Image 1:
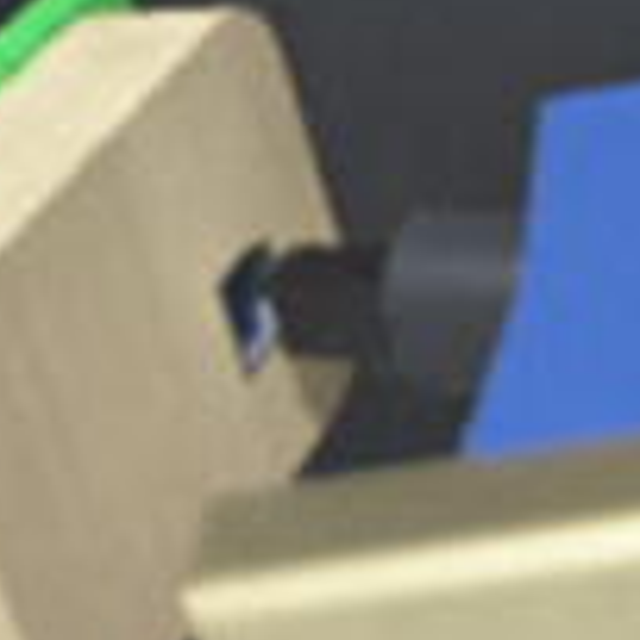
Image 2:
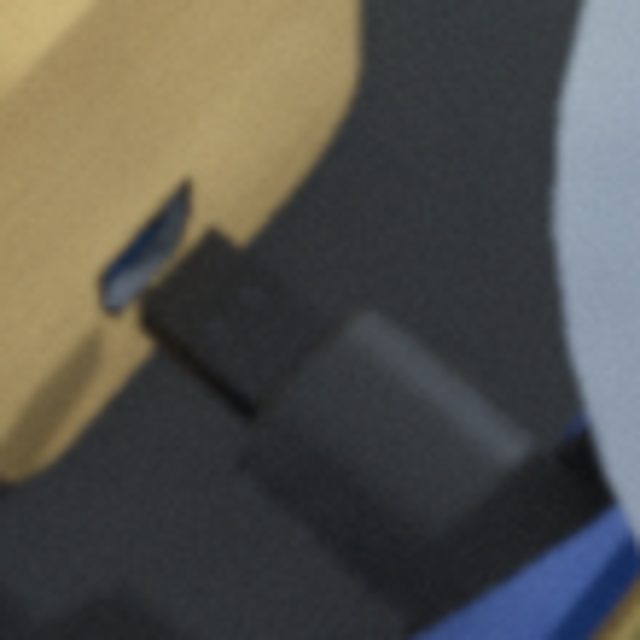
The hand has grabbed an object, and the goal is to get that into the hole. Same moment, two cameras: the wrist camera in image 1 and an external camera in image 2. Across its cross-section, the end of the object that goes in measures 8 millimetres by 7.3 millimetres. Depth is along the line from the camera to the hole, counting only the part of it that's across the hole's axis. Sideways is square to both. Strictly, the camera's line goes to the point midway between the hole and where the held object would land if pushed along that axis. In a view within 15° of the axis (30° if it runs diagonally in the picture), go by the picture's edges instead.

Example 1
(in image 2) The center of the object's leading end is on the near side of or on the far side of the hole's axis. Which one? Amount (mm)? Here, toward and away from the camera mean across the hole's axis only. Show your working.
Image 2: tip at (173, 284), hole at (146, 253)
Image 1: tip at (287, 293), hole at (255, 302)
Let g be the gap along the axis, d the offset away from image 2's camera, and s the offset downward in image 2
s ≈ 0.5 mm
In image 2 it looks 2.8 mm out along the axis: 0.95 g + 0.31 d = 2.8
In image 1 it looks -0.8 mm across the axis (down is positive): -0.82 d + 0.57 s = -0.8
Solving: g = 2.5 mm, d = 1.3 mm
Final answer: Far side, 1.3 mm
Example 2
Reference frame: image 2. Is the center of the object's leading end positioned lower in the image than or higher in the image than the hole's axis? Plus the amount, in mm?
Lower, 0.5 mm
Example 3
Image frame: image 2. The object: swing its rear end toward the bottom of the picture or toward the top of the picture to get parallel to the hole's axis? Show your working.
Tip at (173, 284)
20 mm back along its center line: (392, 469)
If it were straight, that would be at (401, 457)
The difference has a component of 14.5 px toward the bottom of the picture
At about 14.96 px/mm, that's 14.5 / 14.96 = 1.0 mm
Its rear end leans asin(1.0 / 20) = 3° that way, so its tip points toward the top of the picture
Final answer: Up
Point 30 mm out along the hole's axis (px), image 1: (577, 307)
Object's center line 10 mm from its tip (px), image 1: (393, 297)
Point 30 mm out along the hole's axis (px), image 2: (491, 516)
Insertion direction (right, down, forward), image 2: [-0.75, -0.50, 0.43]
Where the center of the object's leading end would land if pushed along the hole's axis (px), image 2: (146, 263)
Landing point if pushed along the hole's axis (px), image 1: (262, 293)
